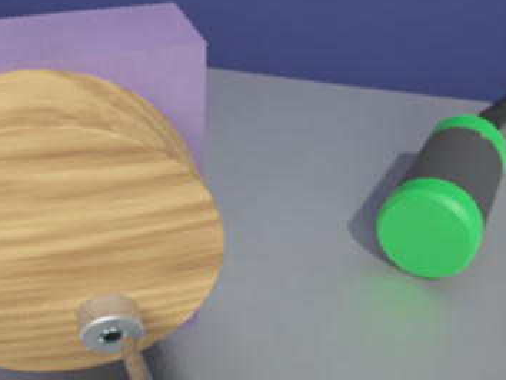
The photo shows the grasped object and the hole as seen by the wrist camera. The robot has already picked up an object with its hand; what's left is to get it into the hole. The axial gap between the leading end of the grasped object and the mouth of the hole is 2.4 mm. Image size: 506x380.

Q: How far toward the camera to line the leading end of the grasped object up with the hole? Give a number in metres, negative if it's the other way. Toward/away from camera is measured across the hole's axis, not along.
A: -0.0015
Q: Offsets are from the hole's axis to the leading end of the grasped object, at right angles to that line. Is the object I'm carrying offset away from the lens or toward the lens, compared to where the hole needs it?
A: It's offset toward the lens.
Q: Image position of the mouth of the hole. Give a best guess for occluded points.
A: (112, 336)
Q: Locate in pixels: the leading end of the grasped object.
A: (125, 339)
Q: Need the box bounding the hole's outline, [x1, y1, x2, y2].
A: [102, 331, 121, 342]
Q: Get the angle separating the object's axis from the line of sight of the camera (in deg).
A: 56.0°
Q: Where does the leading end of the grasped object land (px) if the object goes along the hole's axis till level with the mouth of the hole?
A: (123, 331)
